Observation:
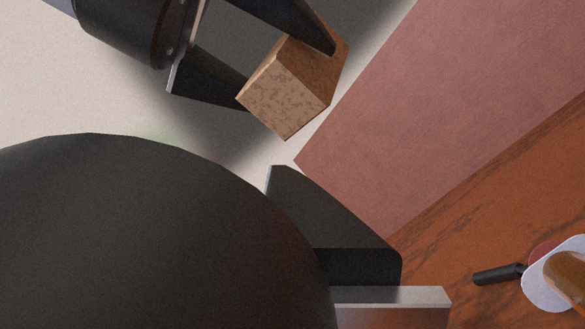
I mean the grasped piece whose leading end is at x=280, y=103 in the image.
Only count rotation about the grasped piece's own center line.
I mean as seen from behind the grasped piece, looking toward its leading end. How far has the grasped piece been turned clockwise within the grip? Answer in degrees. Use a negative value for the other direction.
-14

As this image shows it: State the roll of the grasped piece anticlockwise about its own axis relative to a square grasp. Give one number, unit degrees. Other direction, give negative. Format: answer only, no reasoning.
-14
